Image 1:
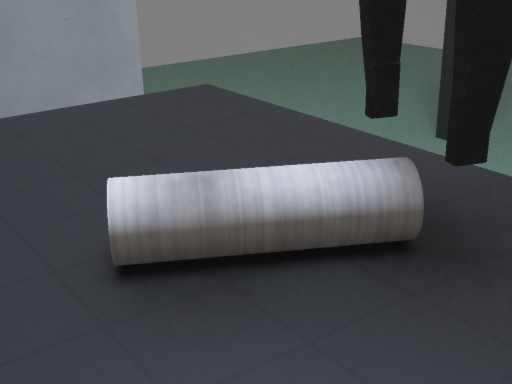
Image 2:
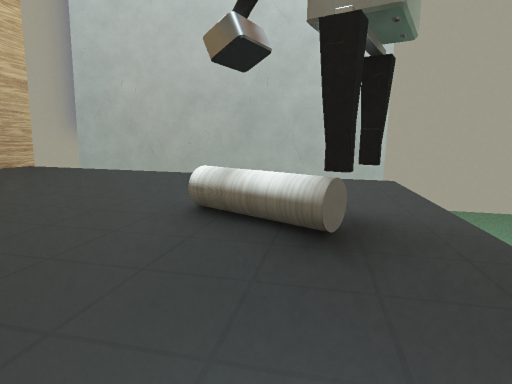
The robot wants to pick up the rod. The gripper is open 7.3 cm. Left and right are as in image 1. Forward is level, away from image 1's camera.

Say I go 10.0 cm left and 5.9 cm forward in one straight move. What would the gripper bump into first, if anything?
Nothing
